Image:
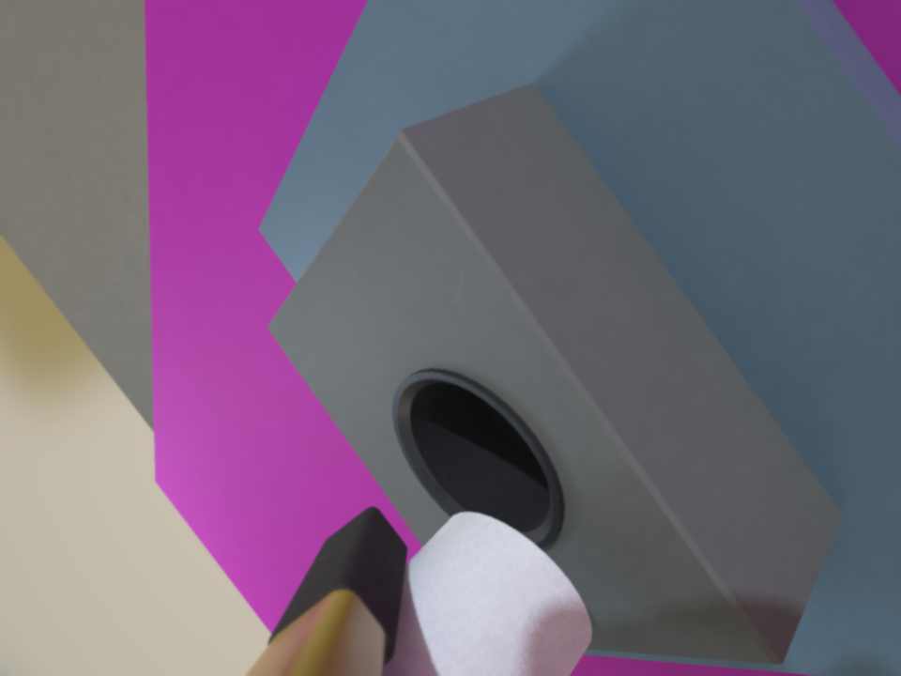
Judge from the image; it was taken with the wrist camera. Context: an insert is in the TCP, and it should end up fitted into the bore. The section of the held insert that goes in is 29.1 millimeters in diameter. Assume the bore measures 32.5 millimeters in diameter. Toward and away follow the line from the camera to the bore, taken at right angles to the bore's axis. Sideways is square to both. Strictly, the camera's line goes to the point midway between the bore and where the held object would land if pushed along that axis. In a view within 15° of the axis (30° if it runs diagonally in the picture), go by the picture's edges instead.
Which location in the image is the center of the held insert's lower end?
[513, 583]

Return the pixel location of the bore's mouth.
[468, 465]

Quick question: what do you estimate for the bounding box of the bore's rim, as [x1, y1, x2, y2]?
[403, 387, 543, 539]

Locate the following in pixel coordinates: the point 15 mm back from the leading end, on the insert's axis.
[455, 655]

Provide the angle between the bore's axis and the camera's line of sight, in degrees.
59°

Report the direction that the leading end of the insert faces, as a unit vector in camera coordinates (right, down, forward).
[0.64, -0.49, 0.59]

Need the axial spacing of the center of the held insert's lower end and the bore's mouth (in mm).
9 mm

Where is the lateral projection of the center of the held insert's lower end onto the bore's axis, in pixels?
[434, 496]

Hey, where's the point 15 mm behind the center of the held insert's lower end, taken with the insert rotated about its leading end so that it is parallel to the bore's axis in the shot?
[454, 653]

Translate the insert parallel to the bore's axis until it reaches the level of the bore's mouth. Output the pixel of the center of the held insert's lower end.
[543, 546]

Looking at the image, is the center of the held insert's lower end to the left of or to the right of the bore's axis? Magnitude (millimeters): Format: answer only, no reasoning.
right, 19 mm

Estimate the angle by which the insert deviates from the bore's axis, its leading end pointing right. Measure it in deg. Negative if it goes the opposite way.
-1

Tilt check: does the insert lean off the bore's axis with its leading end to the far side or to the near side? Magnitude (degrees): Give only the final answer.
near side, 1°

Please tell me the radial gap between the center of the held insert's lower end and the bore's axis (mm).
19 mm

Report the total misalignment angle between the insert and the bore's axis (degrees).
2°
